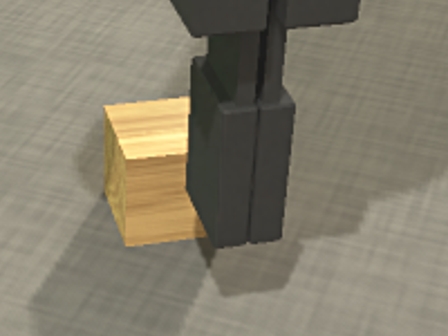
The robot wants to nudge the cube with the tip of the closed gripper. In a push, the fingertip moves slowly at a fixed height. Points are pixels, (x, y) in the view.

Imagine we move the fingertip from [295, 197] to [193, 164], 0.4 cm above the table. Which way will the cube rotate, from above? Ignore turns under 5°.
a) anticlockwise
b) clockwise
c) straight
a
